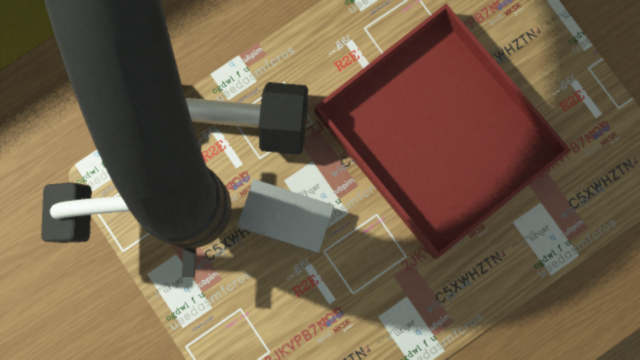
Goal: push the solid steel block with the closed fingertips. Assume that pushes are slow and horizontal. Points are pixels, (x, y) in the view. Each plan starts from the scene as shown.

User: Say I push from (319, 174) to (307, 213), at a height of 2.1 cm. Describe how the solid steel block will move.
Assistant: It slides, and turns clockwise by about 25° (seen from above).

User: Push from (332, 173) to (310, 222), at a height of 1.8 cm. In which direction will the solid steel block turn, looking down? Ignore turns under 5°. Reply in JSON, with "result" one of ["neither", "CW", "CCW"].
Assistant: {"result": "CW"}

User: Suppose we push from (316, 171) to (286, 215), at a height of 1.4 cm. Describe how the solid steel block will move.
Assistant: It slides along with almost no turn.
